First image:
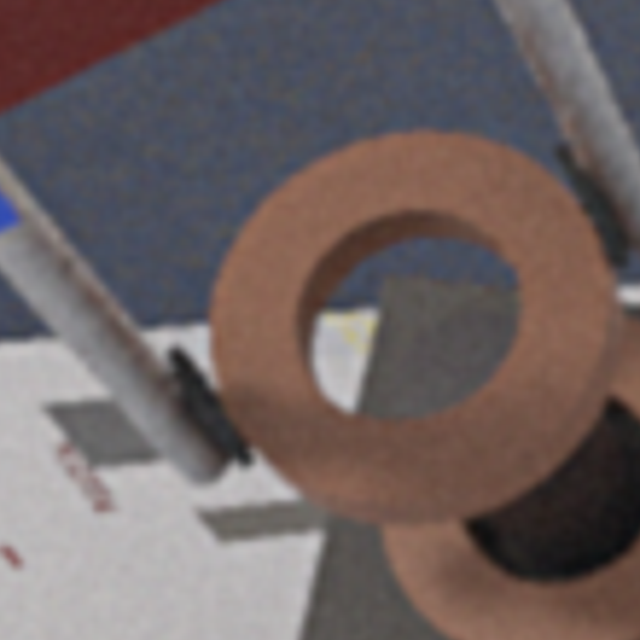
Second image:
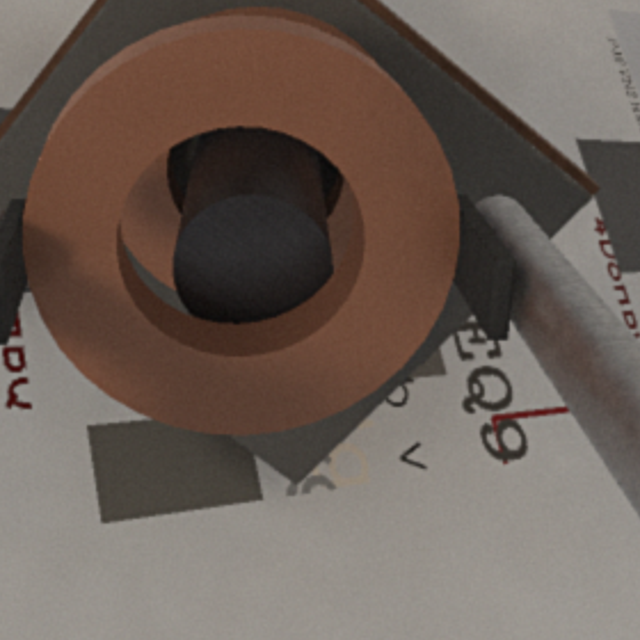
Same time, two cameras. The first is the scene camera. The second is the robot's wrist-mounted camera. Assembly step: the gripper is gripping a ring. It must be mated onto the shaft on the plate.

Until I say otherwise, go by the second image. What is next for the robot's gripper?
Swing the ring's tail end 4° left, pivoting on its leading end. Move the ring 7.9 mm to the far side. Then slide it straight on.

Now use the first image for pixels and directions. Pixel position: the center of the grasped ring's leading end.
(426, 340)

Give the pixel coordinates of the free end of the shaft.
(470, 386)

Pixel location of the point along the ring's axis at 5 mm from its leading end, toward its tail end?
(416, 326)

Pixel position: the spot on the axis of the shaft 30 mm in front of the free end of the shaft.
(396, 306)

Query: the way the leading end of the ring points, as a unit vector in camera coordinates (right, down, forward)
[0.04, 0.37, 0.93]

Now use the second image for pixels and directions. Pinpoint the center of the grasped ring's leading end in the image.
(236, 219)

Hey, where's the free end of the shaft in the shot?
(252, 270)

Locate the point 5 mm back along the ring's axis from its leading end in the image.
(238, 233)

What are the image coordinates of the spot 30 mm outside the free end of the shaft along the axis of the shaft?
(249, 384)

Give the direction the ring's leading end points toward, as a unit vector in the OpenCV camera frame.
[0.01, -0.34, 0.94]

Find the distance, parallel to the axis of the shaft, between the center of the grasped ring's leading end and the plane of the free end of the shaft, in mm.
2.1 mm

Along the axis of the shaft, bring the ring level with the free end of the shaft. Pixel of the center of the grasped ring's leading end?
(236, 213)

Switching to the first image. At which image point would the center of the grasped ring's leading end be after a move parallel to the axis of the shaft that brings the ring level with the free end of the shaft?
(431, 346)

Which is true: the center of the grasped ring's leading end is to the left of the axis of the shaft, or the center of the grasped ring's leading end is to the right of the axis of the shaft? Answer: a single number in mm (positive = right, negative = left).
-5.8

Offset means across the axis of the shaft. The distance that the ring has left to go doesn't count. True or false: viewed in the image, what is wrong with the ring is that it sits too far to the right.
False
